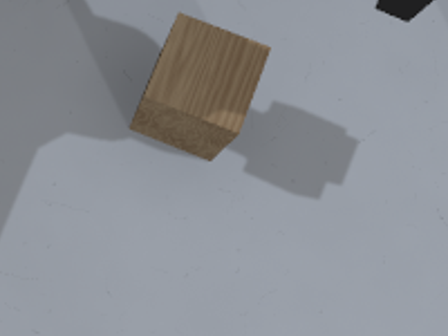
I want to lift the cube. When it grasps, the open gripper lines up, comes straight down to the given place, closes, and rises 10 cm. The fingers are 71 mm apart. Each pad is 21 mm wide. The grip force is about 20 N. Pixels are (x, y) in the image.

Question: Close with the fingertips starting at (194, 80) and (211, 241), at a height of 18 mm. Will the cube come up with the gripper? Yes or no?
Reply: No
